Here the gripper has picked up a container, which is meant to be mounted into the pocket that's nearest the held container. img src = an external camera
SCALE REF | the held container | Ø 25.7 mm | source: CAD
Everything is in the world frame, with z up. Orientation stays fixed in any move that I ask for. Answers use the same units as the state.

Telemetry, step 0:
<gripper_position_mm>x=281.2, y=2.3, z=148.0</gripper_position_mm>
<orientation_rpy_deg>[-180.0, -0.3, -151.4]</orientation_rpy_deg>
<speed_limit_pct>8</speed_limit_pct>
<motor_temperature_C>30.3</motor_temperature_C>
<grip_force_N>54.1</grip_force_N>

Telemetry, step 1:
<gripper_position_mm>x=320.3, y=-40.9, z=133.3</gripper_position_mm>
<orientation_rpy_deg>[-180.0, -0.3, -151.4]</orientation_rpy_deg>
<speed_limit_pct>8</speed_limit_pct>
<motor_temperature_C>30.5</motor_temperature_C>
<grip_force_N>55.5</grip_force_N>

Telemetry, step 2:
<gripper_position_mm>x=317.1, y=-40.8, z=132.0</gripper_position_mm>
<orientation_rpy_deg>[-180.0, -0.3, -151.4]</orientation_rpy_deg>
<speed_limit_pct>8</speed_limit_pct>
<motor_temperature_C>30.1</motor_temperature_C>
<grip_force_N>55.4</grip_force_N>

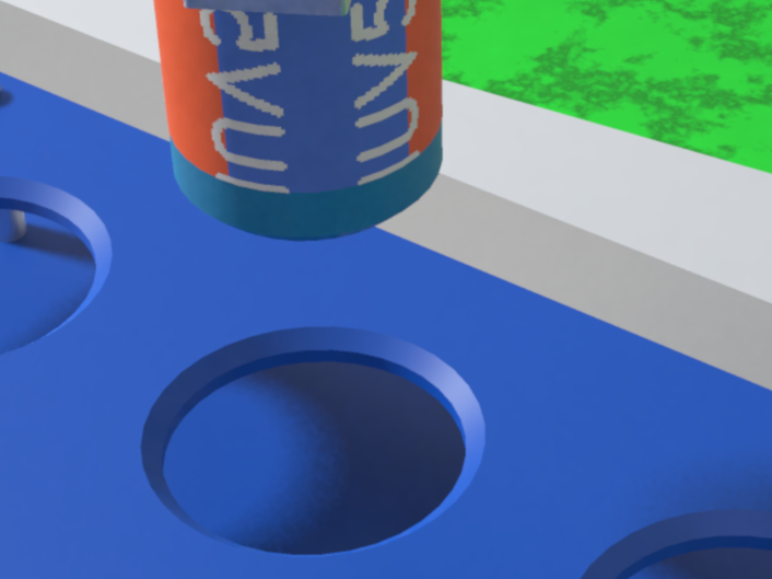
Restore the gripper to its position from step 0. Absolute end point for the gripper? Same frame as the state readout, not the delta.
x=281.2, y=2.3, z=148.0
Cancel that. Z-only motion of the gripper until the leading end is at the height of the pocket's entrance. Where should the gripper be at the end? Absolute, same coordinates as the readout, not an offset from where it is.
x=317.1, y=-40.8, z=100.3
